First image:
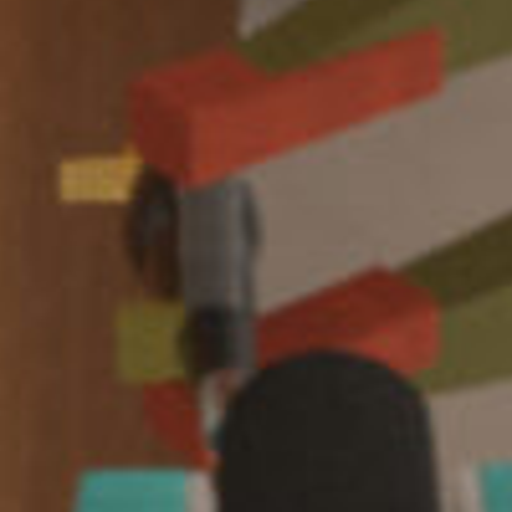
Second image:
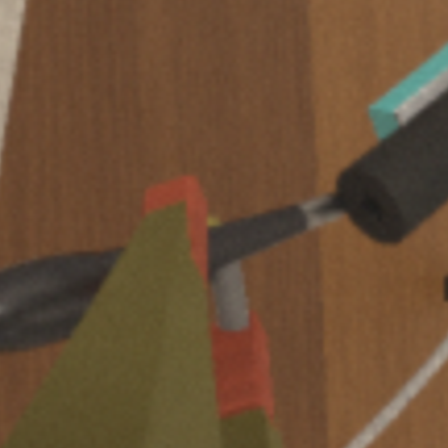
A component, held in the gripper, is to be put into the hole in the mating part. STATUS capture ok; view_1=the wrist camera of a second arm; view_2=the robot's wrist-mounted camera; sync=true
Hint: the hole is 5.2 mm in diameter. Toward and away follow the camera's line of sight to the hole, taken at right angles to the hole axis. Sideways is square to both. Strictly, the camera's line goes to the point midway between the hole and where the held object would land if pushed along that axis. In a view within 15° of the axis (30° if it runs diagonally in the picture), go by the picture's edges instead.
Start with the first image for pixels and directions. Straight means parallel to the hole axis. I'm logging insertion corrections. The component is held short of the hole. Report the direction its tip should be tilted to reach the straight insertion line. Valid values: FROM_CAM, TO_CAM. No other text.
FROM_CAM

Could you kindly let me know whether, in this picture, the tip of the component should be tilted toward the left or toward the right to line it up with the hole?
The tip should be tilted toward the left.

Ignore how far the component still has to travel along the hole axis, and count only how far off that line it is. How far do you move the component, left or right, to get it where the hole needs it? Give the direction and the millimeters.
6 mm right

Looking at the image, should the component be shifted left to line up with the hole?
No

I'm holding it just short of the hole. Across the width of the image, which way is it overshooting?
To the left.
